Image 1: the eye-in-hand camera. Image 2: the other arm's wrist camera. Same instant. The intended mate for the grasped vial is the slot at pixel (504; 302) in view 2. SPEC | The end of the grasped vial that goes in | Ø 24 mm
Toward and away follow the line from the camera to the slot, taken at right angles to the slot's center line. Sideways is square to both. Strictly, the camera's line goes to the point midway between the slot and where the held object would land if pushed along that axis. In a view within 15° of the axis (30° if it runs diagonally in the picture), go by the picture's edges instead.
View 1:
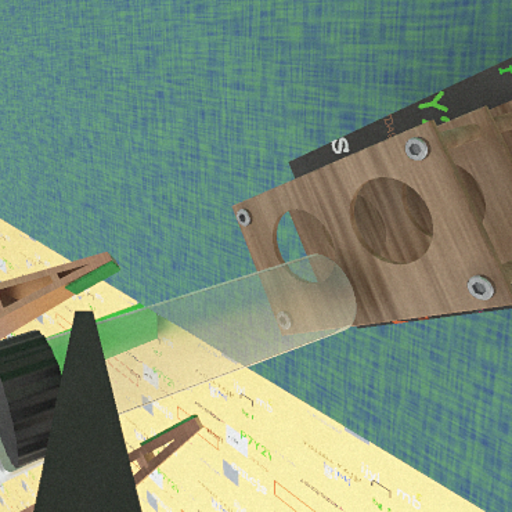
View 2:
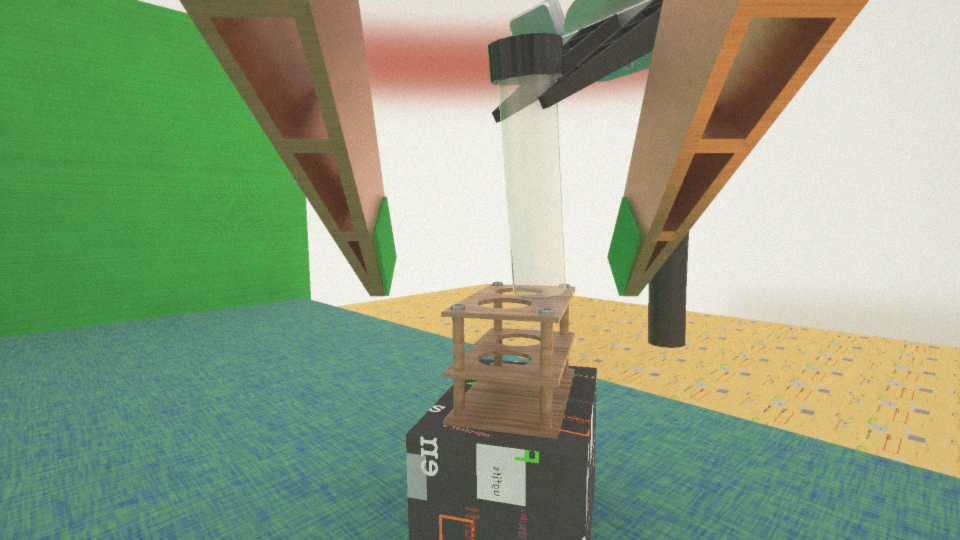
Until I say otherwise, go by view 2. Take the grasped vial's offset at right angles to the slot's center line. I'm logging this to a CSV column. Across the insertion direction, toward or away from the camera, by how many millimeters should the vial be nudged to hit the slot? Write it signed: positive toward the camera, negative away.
4.5

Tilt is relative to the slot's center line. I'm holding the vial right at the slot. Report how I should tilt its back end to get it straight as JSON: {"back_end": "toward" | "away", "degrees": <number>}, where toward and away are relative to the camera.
{"back_end": "away", "degrees": 8.4}

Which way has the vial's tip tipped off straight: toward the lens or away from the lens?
Away from the lens, by 8.4°.

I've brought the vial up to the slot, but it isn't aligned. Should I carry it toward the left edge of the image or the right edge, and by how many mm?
The left edge, 16.0 mm

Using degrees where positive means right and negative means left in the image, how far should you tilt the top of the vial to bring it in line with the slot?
3.8°

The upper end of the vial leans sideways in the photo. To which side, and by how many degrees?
Left, 3.8°

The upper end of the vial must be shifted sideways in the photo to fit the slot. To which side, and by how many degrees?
Right, 3.8°
